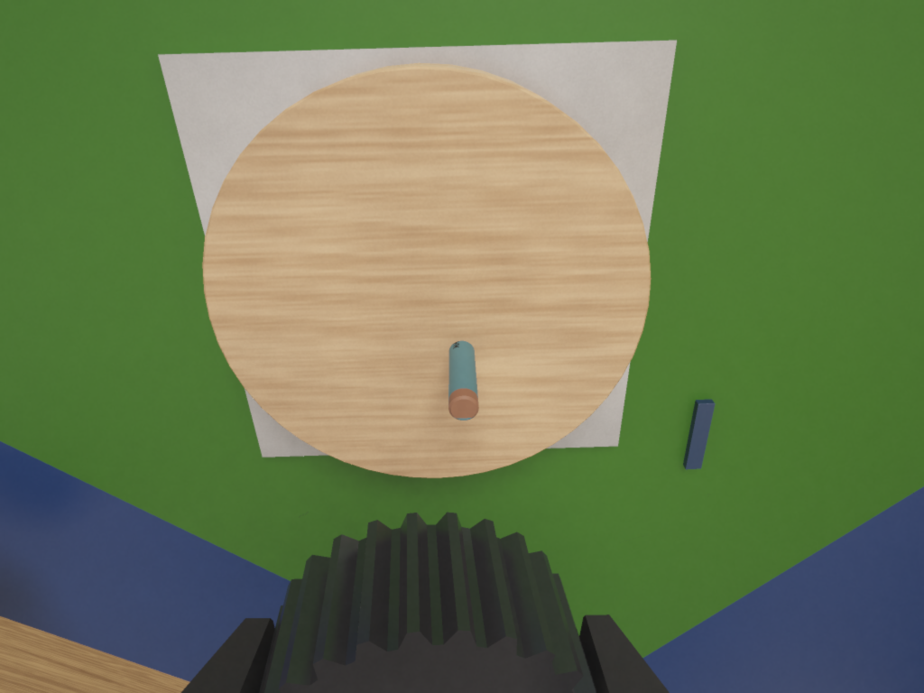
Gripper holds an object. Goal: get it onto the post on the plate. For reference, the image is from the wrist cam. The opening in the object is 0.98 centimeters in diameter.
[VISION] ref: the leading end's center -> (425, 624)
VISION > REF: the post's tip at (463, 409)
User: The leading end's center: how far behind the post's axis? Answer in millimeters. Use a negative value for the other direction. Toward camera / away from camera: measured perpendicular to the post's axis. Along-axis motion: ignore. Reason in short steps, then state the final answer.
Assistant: Leading end at (425, 624), post at (463, 409)
Gap along the axis ≈ 78.2 mm
Pushed straight on, it lands at (435, 388)
Its miss has a component of 21.1 px toward the viewer
Scale that way ≈ 2.65 px/mm
Offset = 21.1 / 2.65 = 8.0 mm
Answer: -8.0

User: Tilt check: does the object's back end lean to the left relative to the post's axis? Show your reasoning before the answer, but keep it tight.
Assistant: Leading end at (425, 624)
10 mm back along its center line: (427, 675)
If it were straight, that would be at (423, 679)
The difference has a component of 4.2 px to the right
At about 5.95 px/mm, that's 4.2 / 5.95 = 0.7 mm
Its back end leans asin(0.7 / 10) = 4° that way, so its leading end points to the left
Answer: no

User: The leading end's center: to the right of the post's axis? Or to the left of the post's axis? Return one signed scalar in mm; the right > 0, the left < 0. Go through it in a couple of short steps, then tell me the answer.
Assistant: Leading end at (425, 624), post at (463, 409)
Gap along the axis ≈ 78.2 mm
Pushed straight on, it lands at (435, 388)
Its miss has a component of 28.2 px to the left
Scale that way ≈ 3.21 px/mm
Offset = 28.2 / 3.21 = 8.8 mm
Answer: -8.8

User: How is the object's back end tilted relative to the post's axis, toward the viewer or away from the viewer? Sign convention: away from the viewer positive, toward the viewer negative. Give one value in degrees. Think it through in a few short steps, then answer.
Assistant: Leading end at (425, 624)
10 mm back along its center line: (427, 675)
If it were straight, that would be at (423, 679)
The difference has a component of 2.9 px toward the viewer
At about 3.45 px/mm, that's 2.9 / 3.45 = 0.8 mm
Its back end leans asin(0.8 / 10) = 5° that way, so its leading end points away from the viewer
Answer: -5
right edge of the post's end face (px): (476, 409)
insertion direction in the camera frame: [-0.02, -0.49, 0.87]
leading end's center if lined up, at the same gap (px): (472, 649)
